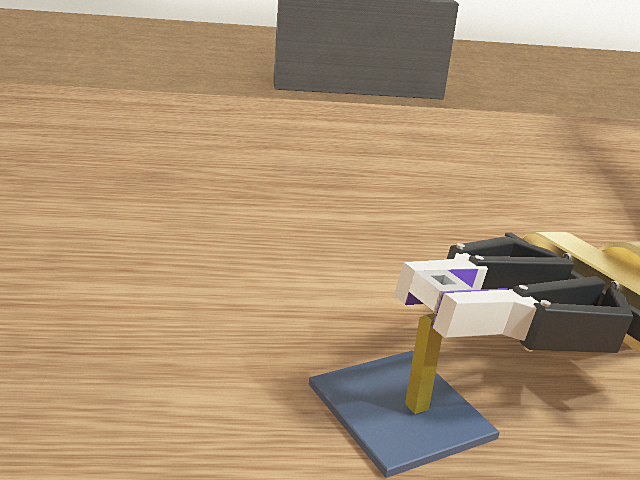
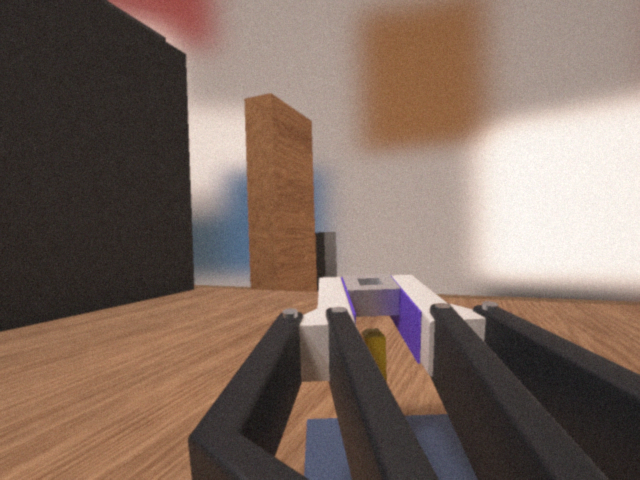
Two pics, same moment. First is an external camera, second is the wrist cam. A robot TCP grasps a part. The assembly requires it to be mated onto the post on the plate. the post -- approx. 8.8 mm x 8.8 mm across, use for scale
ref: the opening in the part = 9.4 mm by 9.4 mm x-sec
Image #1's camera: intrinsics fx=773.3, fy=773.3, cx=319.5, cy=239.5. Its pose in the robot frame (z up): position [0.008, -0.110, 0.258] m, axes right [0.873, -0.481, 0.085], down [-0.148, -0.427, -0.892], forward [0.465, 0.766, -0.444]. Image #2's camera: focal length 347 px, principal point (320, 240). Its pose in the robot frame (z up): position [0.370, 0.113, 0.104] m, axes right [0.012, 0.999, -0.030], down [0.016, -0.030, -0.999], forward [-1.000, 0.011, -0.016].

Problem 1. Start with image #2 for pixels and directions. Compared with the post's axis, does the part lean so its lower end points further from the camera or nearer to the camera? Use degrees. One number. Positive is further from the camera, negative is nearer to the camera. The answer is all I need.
9

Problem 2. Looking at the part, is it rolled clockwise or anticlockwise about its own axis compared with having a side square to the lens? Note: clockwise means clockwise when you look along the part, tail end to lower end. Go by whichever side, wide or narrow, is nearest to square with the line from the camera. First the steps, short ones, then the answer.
Across its lower end, its midline runs from (345, 307) to (394, 305)
Square to the camera, that would run from (345, 306) to (394, 307)
So it's rolled about 10° anticlockwise
=> anticlockwise

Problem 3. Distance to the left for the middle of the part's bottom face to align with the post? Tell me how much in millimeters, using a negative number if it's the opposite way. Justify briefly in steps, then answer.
Lower end at (369, 306), post at (373, 329)
Gap along the axis ≈ 9.8 mm
Pushed straight on, it lands at (370, 329)
Its miss has a component of 2.8 px to the left
Scale that way ≈ 2.4 px/mm
Offset = 2.8 / 2.4 = 1.2 mm
=> -1.2
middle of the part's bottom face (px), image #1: (437, 300)
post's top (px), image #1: (432, 316)
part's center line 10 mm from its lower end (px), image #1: (443, 282)
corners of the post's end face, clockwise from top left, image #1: (425, 315), (433, 313), (439, 318), (431, 320)
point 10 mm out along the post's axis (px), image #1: (435, 298)
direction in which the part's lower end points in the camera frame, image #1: [-0.23, 0.91, 0.36]
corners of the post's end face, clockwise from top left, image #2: (366, 328), (377, 328), (380, 331), (368, 331)
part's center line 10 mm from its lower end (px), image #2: (369, 284)
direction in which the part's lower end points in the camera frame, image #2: [0.02, 0.98, 0.18]
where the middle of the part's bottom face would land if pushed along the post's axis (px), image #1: (434, 317)

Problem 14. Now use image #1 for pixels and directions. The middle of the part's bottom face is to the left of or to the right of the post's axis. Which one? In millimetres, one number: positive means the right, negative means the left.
0.8

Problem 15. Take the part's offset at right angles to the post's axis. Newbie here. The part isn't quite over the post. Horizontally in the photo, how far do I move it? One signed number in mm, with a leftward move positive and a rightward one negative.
+0.8 mm
